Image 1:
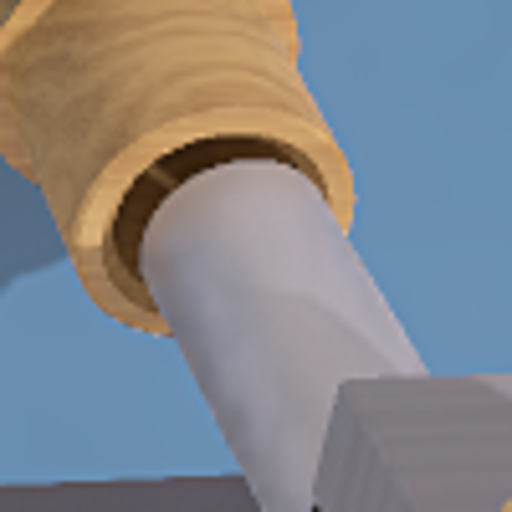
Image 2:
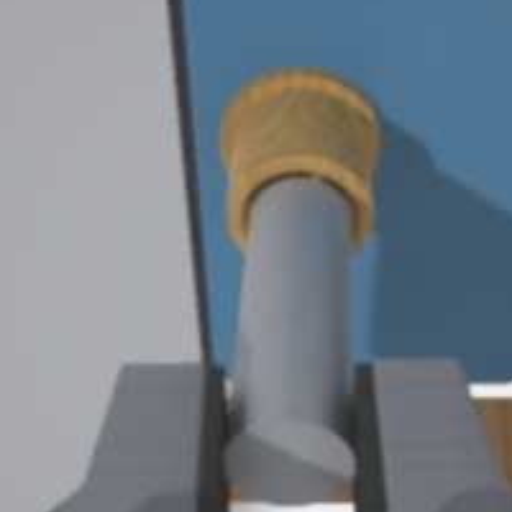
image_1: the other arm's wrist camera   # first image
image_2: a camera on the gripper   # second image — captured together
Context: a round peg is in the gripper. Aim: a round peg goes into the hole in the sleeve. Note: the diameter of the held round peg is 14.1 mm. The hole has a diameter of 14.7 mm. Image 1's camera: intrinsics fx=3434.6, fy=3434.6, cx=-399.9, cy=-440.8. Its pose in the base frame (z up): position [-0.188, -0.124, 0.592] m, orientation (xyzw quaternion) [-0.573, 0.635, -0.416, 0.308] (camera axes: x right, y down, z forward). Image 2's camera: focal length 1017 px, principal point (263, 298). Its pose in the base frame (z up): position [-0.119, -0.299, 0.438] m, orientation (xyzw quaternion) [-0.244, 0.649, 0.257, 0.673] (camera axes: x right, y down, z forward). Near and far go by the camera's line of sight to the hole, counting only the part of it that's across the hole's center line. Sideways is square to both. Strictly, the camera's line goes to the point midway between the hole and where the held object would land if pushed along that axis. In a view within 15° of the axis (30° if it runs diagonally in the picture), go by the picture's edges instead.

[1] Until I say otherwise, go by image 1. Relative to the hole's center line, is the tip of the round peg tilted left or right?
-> Left
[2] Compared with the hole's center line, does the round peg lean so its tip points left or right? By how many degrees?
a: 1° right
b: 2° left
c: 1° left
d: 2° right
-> b
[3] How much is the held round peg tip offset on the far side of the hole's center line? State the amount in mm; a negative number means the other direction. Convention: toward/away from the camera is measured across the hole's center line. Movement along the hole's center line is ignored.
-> +1
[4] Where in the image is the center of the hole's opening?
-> (215, 227)
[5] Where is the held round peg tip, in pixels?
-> (234, 240)
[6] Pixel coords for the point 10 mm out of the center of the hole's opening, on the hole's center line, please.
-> (260, 319)
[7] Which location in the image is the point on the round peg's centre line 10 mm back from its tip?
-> (283, 329)
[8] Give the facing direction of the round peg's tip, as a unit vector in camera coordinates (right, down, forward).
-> [-0.18, -0.45, 0.88]
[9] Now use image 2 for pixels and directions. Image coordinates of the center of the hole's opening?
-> (299, 219)
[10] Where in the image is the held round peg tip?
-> (300, 220)
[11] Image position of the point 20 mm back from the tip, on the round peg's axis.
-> (296, 312)
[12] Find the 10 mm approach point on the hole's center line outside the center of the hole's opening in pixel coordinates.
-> (300, 264)
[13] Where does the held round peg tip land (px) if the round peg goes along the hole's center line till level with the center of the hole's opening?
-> (300, 214)
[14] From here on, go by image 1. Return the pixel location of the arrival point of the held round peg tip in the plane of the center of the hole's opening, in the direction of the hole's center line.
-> (228, 228)
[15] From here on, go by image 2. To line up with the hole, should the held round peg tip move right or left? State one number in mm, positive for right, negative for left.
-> 0
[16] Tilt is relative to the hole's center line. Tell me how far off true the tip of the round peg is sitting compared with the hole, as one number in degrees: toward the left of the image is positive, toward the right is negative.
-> -2°
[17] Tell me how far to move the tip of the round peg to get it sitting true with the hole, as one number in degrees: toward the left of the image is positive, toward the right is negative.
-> 2°
